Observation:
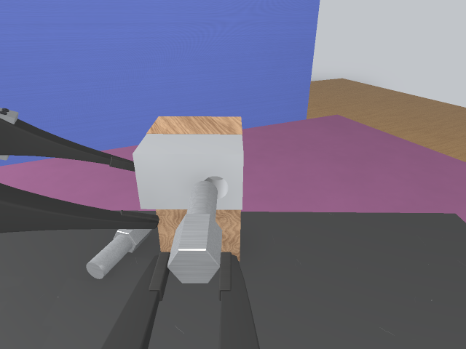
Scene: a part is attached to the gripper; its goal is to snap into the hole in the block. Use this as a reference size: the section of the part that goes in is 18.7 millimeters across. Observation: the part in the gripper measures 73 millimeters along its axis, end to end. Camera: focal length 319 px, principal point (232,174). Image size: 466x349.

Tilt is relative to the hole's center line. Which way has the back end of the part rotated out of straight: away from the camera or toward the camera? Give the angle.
Away from the camera, 2°

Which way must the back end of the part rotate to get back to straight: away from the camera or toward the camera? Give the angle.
Toward the camera, 2°

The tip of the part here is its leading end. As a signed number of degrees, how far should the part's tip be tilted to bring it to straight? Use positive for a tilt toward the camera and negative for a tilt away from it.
-2°

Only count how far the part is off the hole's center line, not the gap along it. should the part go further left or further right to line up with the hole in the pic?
further right

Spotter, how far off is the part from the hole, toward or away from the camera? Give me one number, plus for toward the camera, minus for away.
-3.0 mm
